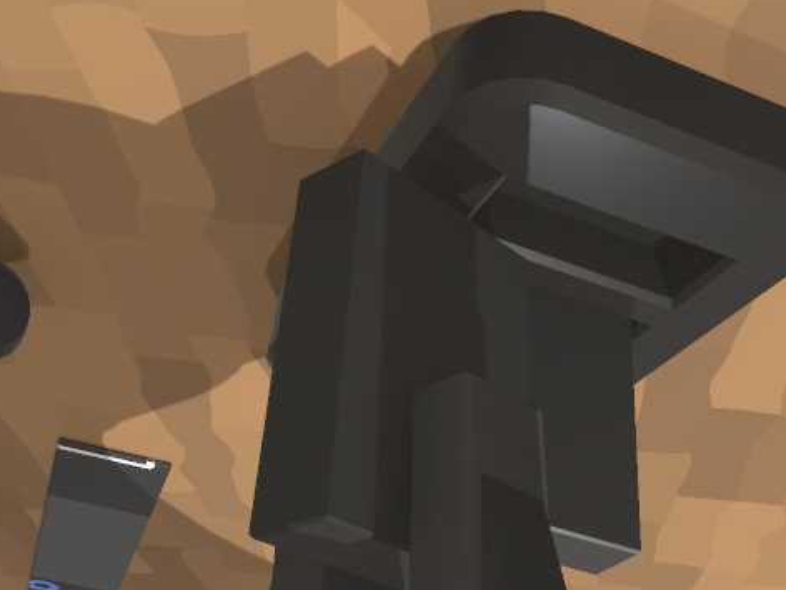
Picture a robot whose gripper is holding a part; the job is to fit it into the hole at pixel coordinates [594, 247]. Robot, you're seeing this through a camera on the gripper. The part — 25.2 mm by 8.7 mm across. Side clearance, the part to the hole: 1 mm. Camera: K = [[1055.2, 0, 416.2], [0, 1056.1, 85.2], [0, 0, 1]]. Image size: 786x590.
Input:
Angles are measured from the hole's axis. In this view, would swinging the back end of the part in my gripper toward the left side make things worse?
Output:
No
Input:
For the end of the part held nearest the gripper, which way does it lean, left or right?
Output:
right
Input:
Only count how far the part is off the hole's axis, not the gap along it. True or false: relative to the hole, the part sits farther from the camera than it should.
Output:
False
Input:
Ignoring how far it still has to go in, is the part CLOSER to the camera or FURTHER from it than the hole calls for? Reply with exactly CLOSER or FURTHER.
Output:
CLOSER
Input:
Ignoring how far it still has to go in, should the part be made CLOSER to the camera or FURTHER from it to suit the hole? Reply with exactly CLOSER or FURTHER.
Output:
FURTHER
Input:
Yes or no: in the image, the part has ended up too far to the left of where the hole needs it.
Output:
Yes
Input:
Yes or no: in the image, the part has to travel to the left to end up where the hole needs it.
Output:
No
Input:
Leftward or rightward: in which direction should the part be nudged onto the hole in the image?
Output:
Rightward
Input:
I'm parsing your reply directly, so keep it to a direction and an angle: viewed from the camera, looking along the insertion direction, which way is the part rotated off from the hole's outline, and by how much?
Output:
clockwise 25°
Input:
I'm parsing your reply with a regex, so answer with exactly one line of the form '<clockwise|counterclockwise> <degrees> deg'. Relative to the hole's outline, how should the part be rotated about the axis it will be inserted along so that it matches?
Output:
counterclockwise 25 deg
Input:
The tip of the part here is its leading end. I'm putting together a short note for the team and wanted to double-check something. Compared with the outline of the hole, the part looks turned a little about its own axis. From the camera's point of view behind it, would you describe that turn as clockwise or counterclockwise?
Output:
Clockwise
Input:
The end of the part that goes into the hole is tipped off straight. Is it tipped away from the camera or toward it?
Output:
toward
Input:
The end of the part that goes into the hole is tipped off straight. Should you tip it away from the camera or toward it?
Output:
away
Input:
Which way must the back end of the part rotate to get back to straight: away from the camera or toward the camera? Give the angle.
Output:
Toward the camera, 3°
